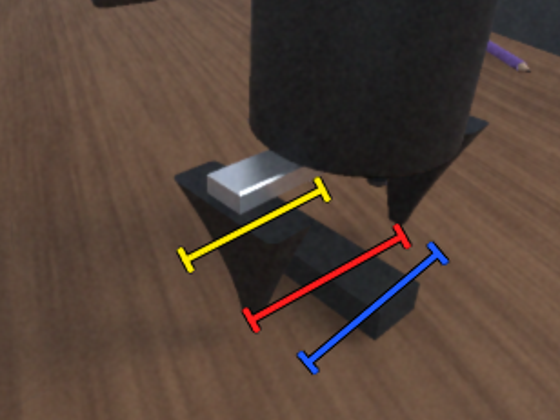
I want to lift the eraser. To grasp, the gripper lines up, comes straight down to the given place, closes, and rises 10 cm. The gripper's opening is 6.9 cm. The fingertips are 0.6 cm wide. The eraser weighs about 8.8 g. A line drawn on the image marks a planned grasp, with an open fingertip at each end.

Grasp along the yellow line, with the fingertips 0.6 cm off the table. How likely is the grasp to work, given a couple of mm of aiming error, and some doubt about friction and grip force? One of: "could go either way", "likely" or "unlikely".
unlikely
